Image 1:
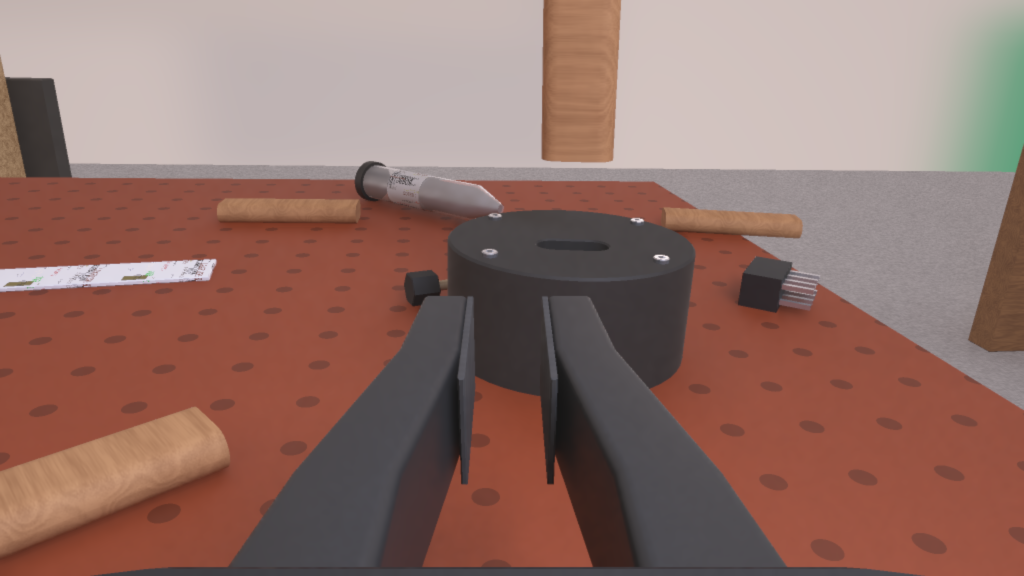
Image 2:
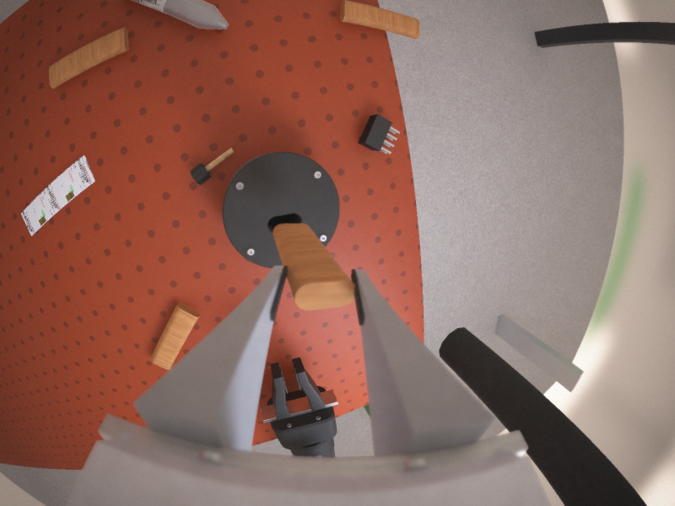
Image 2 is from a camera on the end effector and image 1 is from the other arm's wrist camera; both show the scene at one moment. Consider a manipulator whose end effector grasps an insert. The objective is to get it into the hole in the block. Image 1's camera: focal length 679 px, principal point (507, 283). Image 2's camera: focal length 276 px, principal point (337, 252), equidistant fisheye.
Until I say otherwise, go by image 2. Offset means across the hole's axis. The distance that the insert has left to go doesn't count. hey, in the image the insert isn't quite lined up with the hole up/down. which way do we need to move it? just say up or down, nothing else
down
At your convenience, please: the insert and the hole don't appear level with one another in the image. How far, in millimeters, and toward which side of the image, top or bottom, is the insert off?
Toward the top, 1.9 mm
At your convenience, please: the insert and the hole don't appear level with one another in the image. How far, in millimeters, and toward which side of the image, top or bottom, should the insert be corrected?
Toward the bottom, 1.9 mm
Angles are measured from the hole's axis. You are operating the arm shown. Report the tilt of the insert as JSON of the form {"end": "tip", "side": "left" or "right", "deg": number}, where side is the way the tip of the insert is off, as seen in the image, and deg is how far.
{"end": "tip", "side": "right", "deg": 1.9}
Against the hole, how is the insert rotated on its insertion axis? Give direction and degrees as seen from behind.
Clockwise 8.0°
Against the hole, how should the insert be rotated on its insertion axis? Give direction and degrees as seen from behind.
Anticlockwise 8.0°
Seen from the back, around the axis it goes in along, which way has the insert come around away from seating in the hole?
Clockwise
